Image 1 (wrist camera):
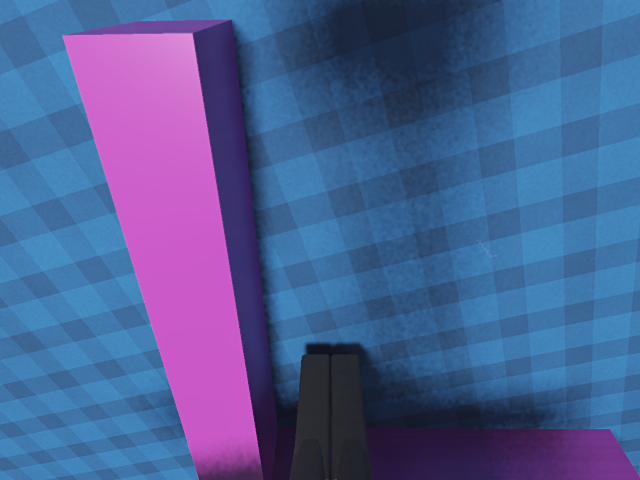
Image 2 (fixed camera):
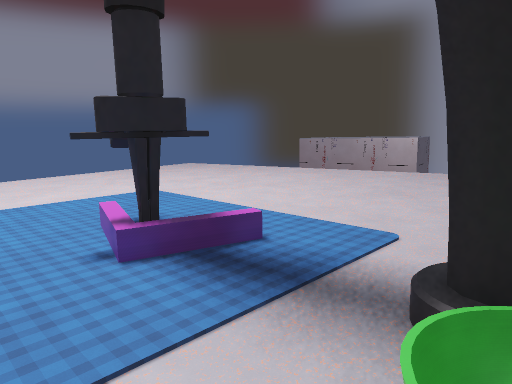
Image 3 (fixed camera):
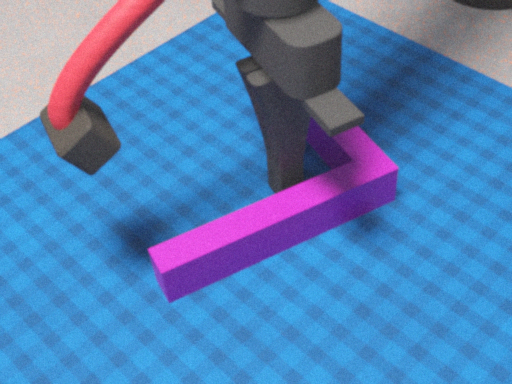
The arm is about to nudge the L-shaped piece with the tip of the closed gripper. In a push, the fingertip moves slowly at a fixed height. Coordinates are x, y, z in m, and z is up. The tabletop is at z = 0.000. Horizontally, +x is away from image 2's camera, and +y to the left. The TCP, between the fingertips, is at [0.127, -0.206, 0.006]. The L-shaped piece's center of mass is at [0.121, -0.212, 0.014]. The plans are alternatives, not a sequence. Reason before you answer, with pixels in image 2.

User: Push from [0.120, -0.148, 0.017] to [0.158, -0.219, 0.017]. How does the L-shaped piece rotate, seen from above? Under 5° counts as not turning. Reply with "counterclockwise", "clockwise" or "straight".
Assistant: Center of mass: [153, 228]
Path: [88, 226] to [169, 216]
Looking along the push, its line passes 0.029 m left of the center of mass.
Pushing on the left turns it clockwise.
Answer: clockwise

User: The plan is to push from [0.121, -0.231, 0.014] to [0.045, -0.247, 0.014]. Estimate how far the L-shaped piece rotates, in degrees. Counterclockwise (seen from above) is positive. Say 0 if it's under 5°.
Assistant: Center of mass: [153, 228]
Path: [173, 227] to [171, 251]
Looking along the push, its line passes 0.019 m left of the center of mass.
Pushing on the left turns it clockwise.
Answer: -14

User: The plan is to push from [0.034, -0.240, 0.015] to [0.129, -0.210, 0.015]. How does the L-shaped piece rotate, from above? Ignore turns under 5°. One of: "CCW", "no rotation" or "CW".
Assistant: Center of mass: [153, 228]
Path: [159, 255] to [154, 225]
Looking along the push, its line passes 0.001 m right of the center of mass.
That leaves almost no lever to turn it.
Answer: no rotation

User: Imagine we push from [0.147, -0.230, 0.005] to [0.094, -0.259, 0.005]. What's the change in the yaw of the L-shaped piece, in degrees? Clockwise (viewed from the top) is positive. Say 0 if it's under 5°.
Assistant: Center of mass: [153, 228]
Path: [178, 229] to [197, 244]
Looking along the push, its line passes 0.029 m left of the center of mass.
Pushing on the left turns it clockwise.
Answer: 8

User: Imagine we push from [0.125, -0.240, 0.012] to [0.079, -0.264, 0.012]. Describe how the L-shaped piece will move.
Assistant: Center of mass: [153, 228]
Path: [183, 228] to [200, 241]
Looking along the push, its line passes 0.027 m left of the center of mass.
Pushing on the left turns it clockwise.
Answer: It slides, and turns clockwise by about 10° (seen from above).

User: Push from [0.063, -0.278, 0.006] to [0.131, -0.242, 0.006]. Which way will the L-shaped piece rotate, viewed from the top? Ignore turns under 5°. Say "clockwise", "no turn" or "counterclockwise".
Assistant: Center of mass: [153, 228]
Path: [214, 253] to [186, 232]
Looking along the push, its line passes 0.031 m right of the center of mass.
Pushing on the right turns it counterclockwise.
Answer: counterclockwise
